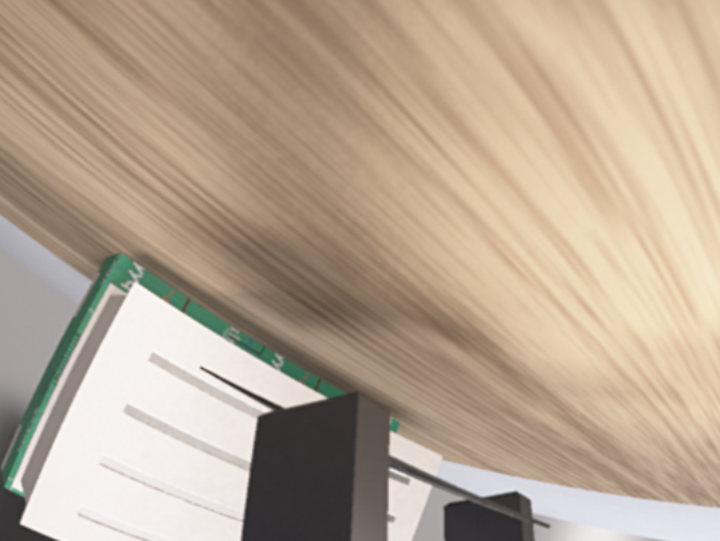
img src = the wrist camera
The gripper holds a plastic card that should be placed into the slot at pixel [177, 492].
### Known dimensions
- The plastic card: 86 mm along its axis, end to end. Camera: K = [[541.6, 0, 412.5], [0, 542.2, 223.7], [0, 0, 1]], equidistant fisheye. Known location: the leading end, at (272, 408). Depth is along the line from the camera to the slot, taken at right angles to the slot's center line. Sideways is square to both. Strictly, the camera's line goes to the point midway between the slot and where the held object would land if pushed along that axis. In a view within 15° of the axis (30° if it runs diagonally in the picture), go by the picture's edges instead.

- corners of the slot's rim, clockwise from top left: (103, 455), (247, 514), (244, 521), (99, 463)
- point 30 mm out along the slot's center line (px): (216, 525)
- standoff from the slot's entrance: 21.1 mm
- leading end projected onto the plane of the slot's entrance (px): (241, 398)
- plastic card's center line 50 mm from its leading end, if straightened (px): (381, 442)
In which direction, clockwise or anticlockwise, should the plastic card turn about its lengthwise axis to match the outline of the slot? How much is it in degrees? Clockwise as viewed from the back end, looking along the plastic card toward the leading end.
anticlockwise, 2°
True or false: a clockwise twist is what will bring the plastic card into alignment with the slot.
False
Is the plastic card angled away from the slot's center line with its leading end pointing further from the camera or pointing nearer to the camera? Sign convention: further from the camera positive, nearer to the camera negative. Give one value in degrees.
3
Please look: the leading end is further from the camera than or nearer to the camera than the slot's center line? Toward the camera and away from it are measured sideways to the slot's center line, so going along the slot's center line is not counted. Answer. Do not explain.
further
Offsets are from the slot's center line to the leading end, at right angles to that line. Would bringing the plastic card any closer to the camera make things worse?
No
